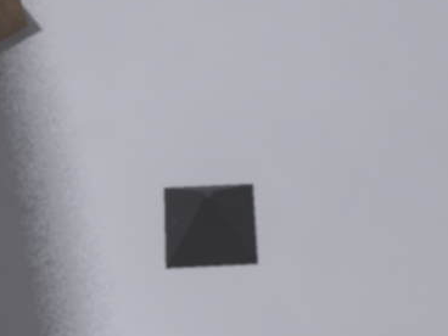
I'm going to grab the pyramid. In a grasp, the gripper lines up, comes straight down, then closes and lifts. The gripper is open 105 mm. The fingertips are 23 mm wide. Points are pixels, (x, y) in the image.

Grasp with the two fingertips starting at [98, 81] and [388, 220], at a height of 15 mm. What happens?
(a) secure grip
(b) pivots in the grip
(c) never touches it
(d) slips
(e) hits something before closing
c
